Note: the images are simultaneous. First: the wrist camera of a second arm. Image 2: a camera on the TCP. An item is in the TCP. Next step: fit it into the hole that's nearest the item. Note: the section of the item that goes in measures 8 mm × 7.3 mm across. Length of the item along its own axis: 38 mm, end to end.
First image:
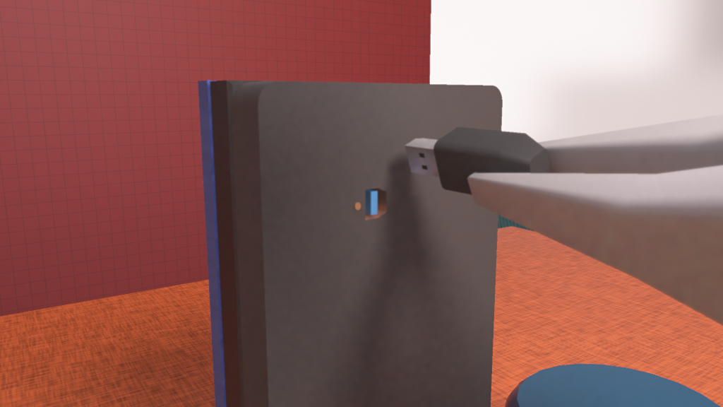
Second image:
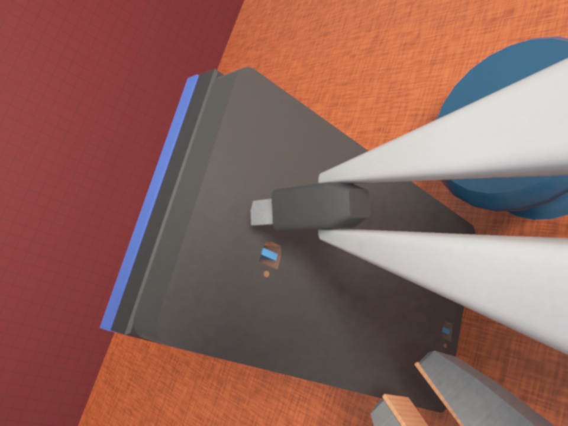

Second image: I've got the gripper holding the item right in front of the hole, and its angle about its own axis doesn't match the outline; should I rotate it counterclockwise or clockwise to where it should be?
Rotate it 22° clockwise.

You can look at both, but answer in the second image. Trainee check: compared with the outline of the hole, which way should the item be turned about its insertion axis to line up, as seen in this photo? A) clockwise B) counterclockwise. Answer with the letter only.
A

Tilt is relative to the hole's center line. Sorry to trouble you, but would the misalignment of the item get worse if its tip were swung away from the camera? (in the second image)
No

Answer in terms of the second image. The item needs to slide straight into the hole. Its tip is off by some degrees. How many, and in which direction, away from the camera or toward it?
3 degrees, toward the camera.

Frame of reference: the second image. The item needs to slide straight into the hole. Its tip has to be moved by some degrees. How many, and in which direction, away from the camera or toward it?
3 degrees, away from the camera.

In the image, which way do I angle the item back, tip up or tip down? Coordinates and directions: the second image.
Tip up

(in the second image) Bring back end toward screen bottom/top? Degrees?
Toward screen bottom, 3°

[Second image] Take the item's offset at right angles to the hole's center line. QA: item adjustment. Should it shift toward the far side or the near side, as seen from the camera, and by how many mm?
Far side, 10.0 mm

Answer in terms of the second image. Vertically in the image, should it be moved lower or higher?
Lower

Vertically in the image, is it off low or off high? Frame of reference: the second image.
High

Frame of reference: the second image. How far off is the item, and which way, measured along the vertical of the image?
13.0 mm toward the top
